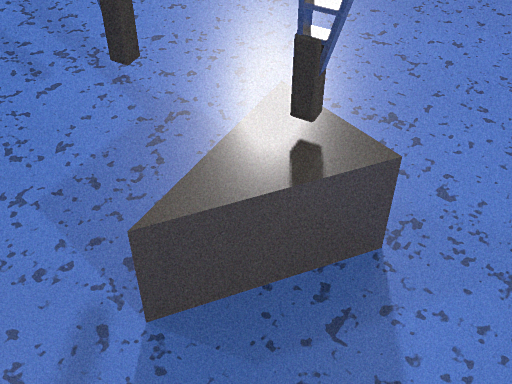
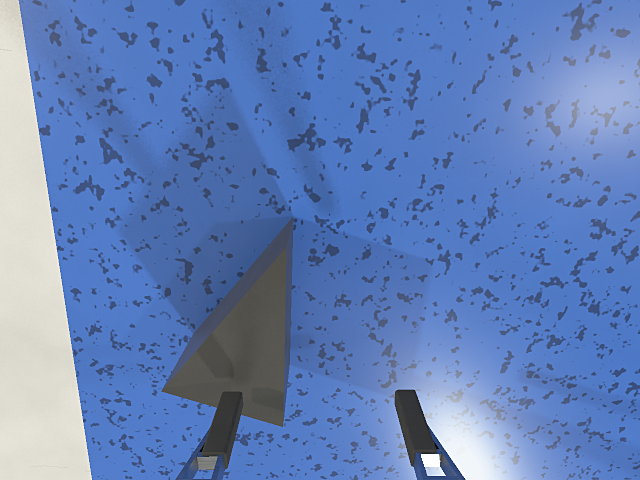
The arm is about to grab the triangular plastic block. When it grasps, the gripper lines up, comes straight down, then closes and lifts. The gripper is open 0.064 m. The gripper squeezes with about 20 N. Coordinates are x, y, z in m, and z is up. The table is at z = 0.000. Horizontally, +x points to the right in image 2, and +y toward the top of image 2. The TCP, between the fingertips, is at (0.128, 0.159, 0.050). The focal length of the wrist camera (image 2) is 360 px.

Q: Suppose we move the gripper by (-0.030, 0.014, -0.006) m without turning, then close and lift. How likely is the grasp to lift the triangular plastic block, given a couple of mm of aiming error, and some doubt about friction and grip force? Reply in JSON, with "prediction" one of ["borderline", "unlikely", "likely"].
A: {"prediction": "borderline"}

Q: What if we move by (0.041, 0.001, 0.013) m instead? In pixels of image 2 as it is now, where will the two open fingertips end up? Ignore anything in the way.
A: (341, 420) and (504, 419)

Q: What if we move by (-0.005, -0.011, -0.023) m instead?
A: (243, 381) and (372, 380)

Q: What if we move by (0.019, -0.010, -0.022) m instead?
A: (292, 380) and (423, 378)

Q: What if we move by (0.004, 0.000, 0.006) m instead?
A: (251, 408) and (407, 406)

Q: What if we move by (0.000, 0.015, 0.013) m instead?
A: (233, 393) and (404, 391)

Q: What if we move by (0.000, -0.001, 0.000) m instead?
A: (243, 399) and (394, 398)

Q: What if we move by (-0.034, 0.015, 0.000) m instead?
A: (157, 369) and (314, 368)
